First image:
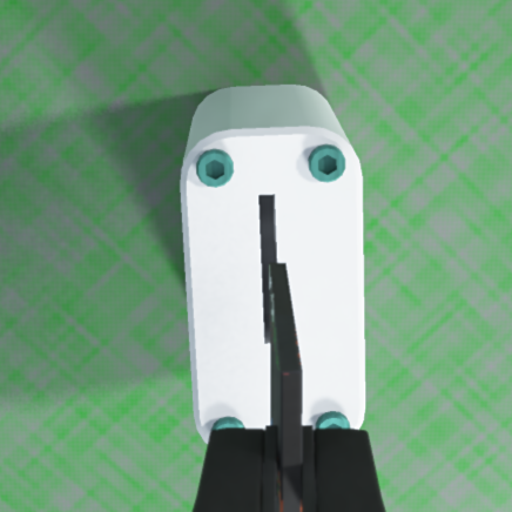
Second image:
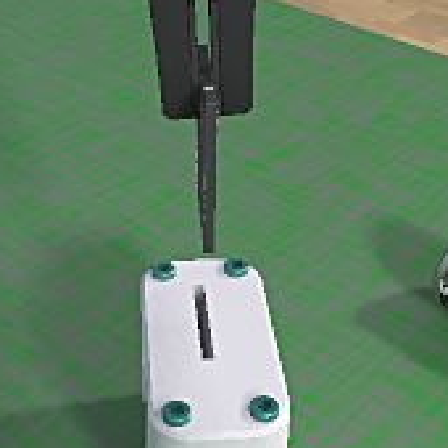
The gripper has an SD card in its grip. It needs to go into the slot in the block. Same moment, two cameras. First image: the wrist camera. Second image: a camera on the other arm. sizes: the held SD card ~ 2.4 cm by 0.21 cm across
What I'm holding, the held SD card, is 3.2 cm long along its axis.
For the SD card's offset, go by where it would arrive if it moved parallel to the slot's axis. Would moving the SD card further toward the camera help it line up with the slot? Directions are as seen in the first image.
Yes
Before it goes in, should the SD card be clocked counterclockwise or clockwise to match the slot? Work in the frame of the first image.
counterclockwise
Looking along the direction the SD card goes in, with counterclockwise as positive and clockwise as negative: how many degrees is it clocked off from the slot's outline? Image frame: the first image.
-2°
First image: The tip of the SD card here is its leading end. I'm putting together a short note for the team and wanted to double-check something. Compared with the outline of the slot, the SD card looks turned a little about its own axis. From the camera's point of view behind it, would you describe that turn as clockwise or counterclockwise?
Clockwise
